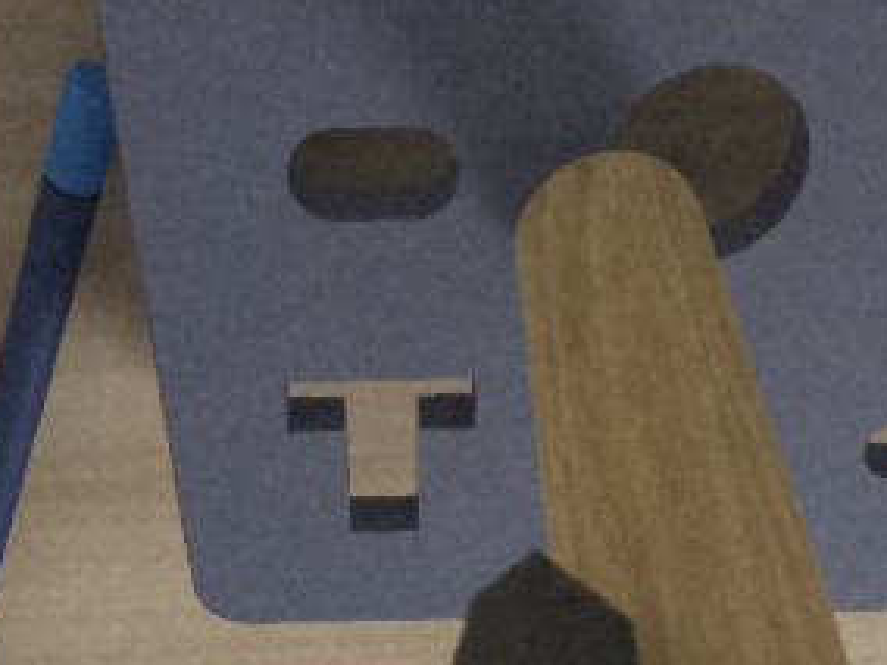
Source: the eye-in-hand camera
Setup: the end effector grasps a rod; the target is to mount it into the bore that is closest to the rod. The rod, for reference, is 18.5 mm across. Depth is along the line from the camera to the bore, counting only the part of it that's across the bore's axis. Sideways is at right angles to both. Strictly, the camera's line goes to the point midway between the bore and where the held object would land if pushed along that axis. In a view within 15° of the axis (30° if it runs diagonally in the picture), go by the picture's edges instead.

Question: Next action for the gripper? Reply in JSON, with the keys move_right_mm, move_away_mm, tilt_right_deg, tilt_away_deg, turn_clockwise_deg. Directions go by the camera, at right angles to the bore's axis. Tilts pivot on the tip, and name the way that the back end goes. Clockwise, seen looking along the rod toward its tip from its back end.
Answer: {"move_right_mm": 10.8, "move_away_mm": -1.2, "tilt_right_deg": 0, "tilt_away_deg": 1, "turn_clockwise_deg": 0}
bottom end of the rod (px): (608, 243)
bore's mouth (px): (705, 168)
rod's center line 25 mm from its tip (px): (639, 382)
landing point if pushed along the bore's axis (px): (603, 220)
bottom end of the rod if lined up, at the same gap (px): (713, 190)
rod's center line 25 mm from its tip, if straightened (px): (643, 386)
